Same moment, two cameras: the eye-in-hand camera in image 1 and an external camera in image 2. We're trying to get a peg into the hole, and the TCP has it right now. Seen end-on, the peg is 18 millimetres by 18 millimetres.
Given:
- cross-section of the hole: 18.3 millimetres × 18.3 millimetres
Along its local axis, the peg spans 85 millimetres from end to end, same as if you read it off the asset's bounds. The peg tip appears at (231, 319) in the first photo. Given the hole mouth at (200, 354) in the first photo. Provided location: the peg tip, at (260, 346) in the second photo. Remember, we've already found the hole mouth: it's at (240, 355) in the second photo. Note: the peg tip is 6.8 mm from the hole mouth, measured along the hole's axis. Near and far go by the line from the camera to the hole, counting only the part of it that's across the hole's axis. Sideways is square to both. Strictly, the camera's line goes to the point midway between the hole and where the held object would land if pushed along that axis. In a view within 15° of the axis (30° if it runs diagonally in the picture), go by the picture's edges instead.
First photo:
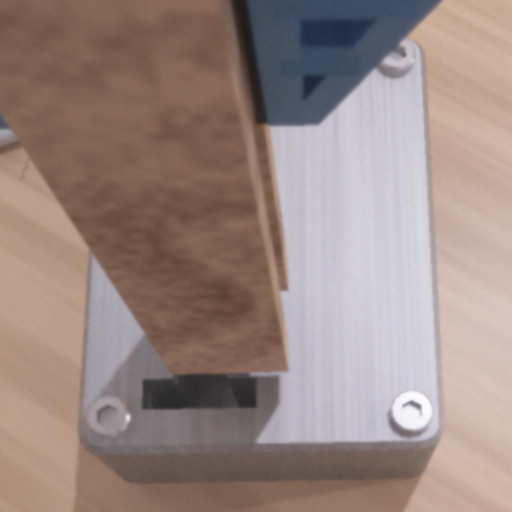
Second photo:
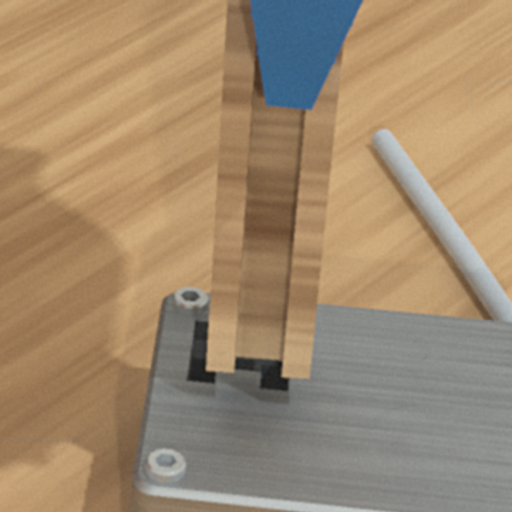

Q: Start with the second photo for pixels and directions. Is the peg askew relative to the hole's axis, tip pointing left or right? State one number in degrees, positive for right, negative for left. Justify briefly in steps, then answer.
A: Tip at (260, 346)
30 mm back along its center line: (271, 206)
If it were straight, that would be at (275, 207)
The difference has a component of 4.0 px left
At about 5.97 px/mm, that's 4.0 / 5.97 = 0.7 mm
Its top leans asin(0.7 / 30) = 1° that way, so its tip points right
=> 1
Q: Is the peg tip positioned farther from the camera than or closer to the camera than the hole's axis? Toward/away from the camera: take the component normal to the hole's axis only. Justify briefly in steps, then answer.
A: The second photo: tip at (260, 346), hole at (240, 355)
The first photo: tip at (231, 319), hole at (200, 354)
Let g be the gap along the axis, d the offset away from the second photo's camera, and s the offset to the right in the second photo
s ≈ 3.4 mm
In the second photo it looks 1.8 mm out along the axis: 0.79 g + 0.62 d = 1.8
In the first photo it looks 6.6 mm across the axis (right is positive): -0.91 d + 0.41 s = 6.6
Solving: g = 6.8 mm, d = -5.7 mm
=> Closer
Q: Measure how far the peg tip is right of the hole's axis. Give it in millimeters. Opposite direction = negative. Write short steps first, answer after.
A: Tip at (260, 346), hole at (240, 355)
Gap along the axis ≈ 6.8 mm
Pushed straight in, it lands at (257, 376)
Its miss has a component of 18.7 px right
Scale that way ≈ 5.51 px/mm
Offset = 18.7 / 5.51 = 3.4 mm
=> 3.4
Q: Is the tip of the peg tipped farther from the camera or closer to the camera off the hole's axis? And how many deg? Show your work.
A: If it were straight, the peg would be seen about 52° from end-on
It's seen about 52° from end-on
Its top leans 52 - 52 = 0°
=> 0°
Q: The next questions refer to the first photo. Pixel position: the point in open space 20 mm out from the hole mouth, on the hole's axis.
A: (179, 308)
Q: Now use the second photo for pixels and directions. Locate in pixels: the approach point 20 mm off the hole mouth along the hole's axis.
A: (249, 266)
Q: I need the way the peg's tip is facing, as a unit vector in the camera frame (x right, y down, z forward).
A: [0.03, 0.79, 0.62]
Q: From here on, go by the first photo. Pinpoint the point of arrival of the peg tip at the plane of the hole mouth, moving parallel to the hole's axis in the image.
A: (235, 334)
